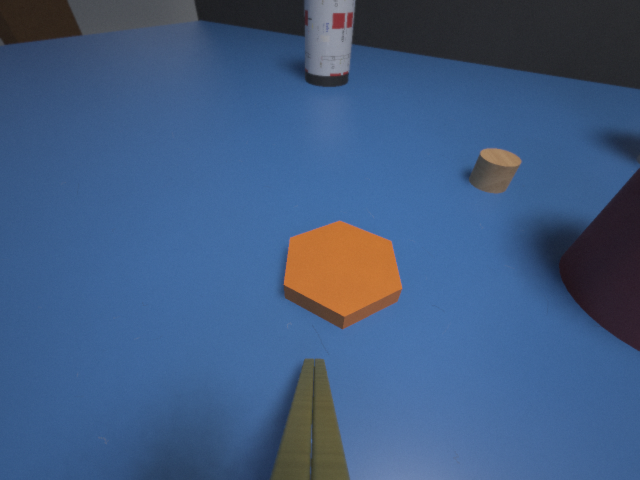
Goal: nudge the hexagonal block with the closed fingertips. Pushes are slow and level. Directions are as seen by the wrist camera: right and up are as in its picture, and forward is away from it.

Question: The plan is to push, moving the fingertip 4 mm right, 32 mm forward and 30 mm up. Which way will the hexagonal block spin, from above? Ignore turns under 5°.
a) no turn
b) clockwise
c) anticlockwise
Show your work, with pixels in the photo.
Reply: The push goes from (314, 364) to (322, 285).
In the photo, it goes mostly up.
The center of mass is at (341, 268).
The push's line passes left of the center of mass.
Pushing up, left of the center of mass, turns it clockwise.
Answer: b
